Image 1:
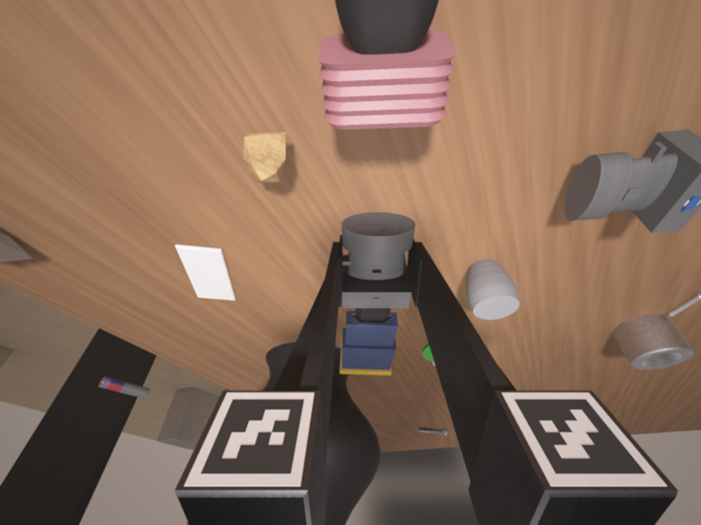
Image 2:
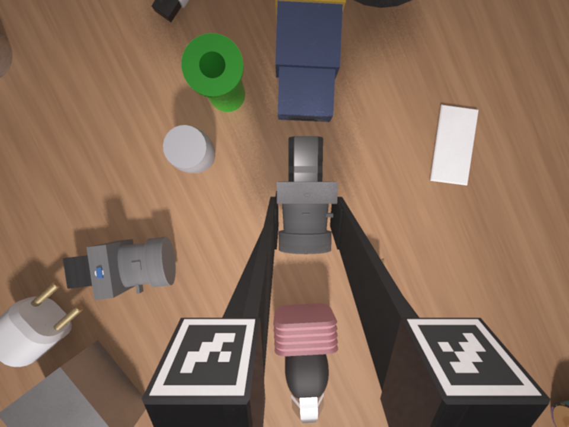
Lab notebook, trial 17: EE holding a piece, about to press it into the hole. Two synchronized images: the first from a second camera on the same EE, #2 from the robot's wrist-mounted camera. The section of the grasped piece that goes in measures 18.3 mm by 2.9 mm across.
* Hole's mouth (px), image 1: (371, 318)
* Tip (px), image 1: (372, 317)
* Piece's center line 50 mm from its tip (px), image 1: (377, 243)
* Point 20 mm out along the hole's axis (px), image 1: (374, 298)
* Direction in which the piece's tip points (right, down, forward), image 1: [0.00, 0.73, 0.68]
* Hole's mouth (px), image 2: (304, 118)
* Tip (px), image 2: (306, 136)
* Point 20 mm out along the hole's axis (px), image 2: (303, 155)
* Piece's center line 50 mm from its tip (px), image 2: (305, 231)
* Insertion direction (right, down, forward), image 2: [0.04, -1.00, -0.04]
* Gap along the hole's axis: 11.5 mm
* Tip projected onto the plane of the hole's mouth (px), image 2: (306, 113)
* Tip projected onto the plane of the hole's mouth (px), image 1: (371, 328)
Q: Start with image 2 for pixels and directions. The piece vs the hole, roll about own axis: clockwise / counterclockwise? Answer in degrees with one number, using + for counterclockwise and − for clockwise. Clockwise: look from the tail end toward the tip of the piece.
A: 1
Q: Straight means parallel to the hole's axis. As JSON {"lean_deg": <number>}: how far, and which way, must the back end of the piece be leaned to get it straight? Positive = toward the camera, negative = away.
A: {"lean_deg": 6}
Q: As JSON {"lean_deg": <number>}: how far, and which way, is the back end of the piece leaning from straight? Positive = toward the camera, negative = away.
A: {"lean_deg": -6}
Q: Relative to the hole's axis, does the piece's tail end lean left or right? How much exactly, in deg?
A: Right, 2°
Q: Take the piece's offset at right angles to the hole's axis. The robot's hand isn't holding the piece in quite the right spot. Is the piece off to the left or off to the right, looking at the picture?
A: It's off to the right.
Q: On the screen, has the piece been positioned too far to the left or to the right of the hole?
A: It has been positioned too far to the right.
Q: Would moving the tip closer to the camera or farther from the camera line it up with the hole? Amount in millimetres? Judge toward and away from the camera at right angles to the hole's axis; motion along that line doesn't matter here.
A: Farther, 6.5 mm
